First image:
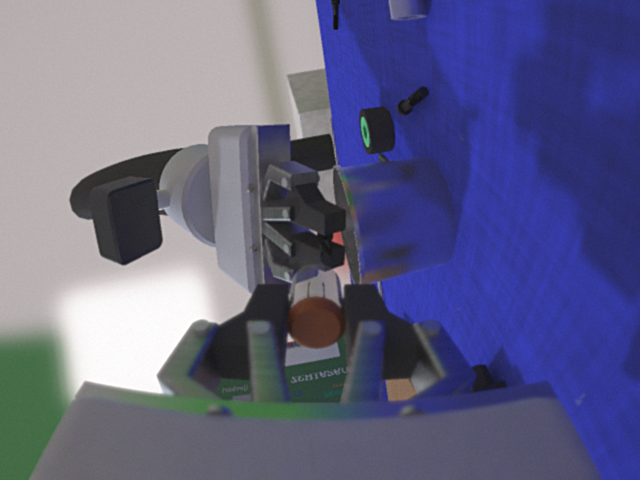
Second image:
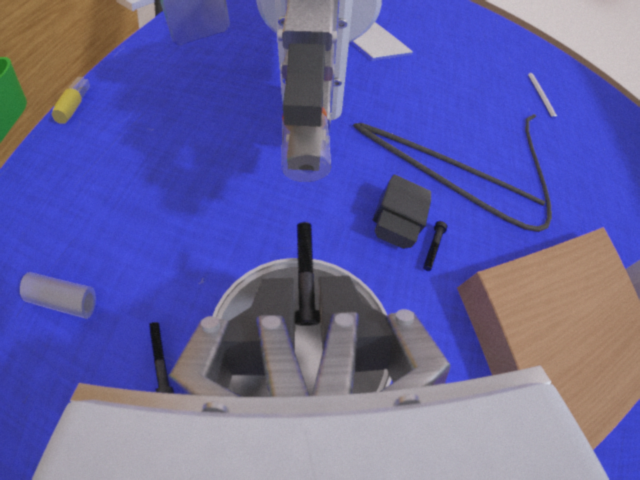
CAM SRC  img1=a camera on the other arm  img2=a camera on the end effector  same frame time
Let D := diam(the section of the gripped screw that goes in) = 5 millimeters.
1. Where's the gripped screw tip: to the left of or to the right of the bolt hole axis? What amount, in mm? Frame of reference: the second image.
1.4 mm left

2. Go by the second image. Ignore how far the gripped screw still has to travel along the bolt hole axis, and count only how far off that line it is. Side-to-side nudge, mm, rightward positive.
1.4 mm
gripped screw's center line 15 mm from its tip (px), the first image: [325, 246]
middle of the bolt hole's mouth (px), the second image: [306, 169]

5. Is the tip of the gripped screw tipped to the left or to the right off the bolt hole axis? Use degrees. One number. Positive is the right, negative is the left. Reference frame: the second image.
0
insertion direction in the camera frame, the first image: [0.00, 0.33, -0.94]

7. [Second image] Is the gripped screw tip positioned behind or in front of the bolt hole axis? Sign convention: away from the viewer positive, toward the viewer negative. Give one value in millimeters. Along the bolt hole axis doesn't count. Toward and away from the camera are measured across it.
4.1

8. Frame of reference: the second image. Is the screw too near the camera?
No
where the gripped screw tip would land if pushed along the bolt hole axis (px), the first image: [328, 282]
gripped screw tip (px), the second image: [304, 224]
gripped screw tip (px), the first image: [326, 260]
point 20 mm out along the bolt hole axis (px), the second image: [308, 222]
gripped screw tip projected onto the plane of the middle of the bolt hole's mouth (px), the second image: [302, 176]
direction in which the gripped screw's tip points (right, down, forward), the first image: [0.00, 0.33, -0.94]
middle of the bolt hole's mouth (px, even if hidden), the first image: [316, 285]
